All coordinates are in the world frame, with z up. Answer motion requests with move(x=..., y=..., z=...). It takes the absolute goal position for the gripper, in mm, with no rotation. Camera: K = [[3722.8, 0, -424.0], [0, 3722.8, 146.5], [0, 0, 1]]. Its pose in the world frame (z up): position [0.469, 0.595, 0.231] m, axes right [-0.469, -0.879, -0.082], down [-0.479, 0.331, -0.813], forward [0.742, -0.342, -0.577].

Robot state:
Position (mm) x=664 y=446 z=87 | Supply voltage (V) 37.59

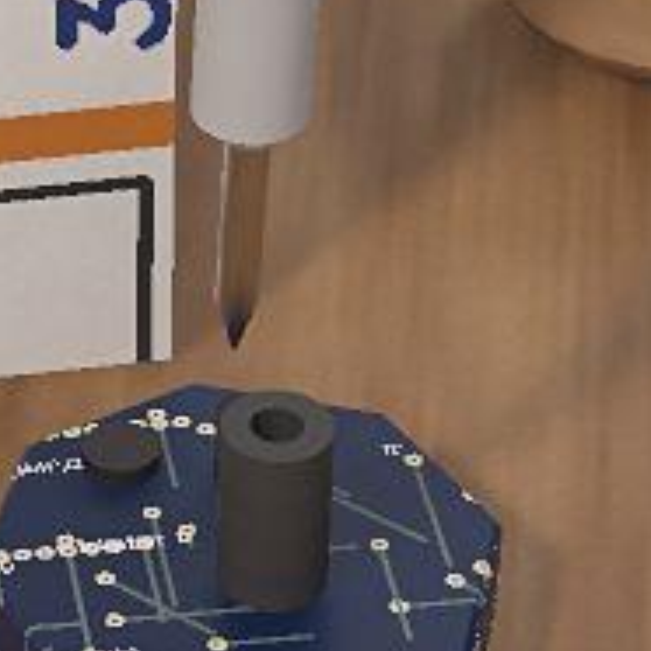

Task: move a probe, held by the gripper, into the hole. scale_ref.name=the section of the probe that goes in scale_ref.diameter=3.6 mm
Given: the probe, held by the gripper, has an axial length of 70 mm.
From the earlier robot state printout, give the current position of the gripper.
x=664 y=446 z=87
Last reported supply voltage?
37.59 V
